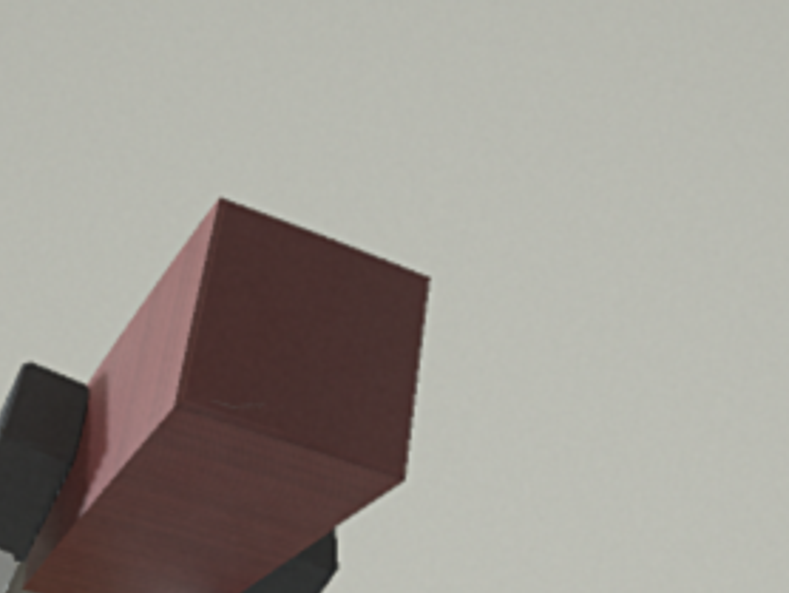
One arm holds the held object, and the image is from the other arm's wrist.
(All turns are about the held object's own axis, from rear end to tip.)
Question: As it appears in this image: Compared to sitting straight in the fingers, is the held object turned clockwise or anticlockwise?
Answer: anticlockwise
